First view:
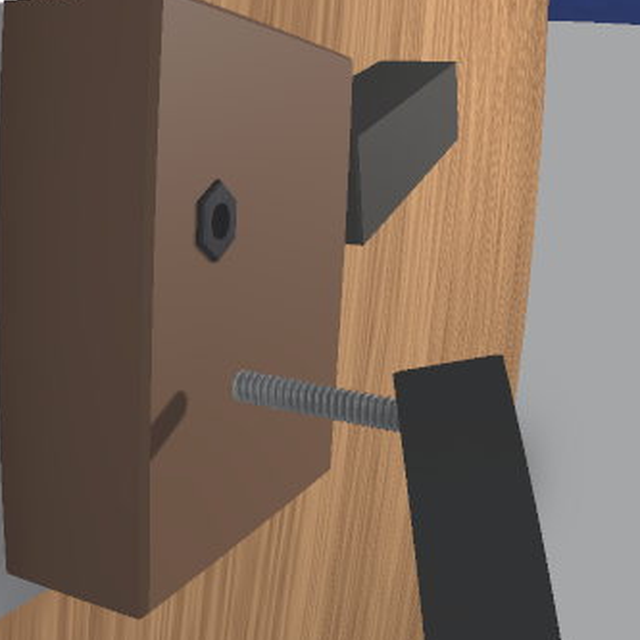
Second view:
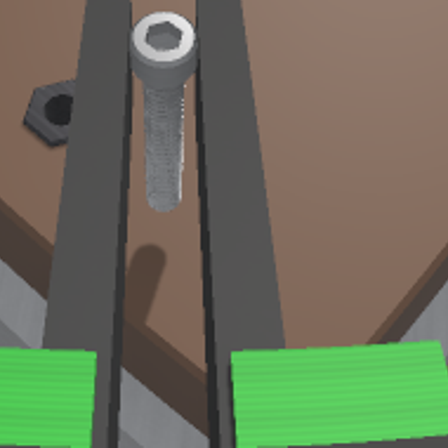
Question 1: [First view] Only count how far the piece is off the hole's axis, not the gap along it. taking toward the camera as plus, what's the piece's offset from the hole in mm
-2 mm
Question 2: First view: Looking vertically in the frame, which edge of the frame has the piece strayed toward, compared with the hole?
The bottom edge
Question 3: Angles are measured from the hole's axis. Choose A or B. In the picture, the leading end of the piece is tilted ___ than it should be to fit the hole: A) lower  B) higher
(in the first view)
B
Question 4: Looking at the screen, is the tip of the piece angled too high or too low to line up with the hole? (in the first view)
Too high
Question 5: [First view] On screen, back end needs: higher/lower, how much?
Higher, 2°
